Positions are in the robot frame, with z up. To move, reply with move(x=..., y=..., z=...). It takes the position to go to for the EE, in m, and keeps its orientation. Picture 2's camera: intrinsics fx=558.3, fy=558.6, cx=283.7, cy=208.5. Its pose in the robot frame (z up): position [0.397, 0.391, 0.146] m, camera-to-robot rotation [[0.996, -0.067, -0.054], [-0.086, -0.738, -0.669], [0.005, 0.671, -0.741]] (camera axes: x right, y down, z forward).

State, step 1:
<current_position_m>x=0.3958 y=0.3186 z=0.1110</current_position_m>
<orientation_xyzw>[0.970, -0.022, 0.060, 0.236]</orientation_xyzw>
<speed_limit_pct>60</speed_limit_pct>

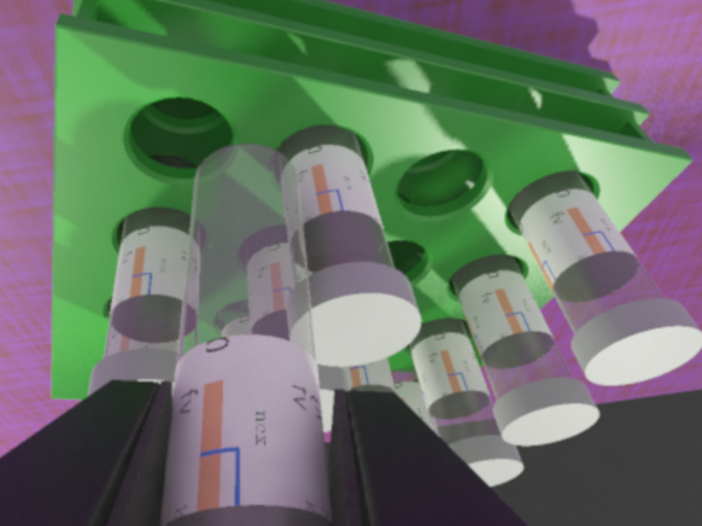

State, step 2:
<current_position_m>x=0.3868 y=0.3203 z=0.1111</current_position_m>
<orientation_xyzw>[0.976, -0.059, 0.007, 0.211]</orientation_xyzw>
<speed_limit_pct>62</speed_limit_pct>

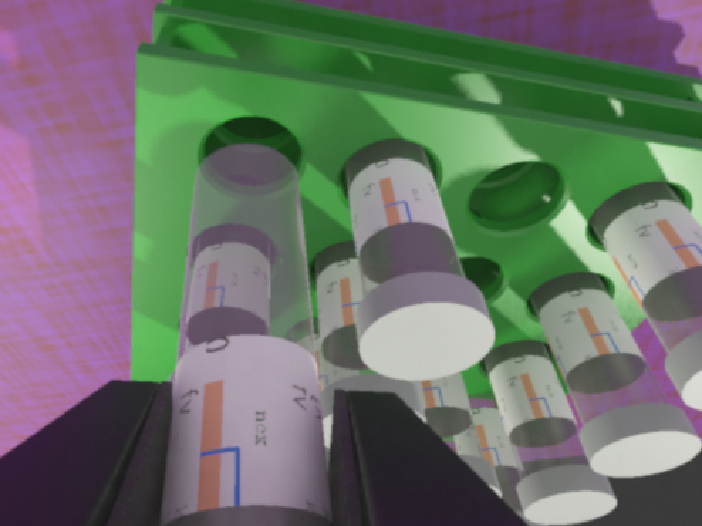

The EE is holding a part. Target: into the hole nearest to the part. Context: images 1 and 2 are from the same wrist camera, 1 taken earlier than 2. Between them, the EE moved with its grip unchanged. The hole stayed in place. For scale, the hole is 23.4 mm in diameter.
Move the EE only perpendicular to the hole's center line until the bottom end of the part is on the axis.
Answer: move(x=0.3858, y=0.3102, z=0.1111)
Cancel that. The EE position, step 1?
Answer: x=0.3958 y=0.3186 z=0.1110
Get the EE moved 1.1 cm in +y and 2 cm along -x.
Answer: move(x=0.3668, y=0.3313, z=0.1111)
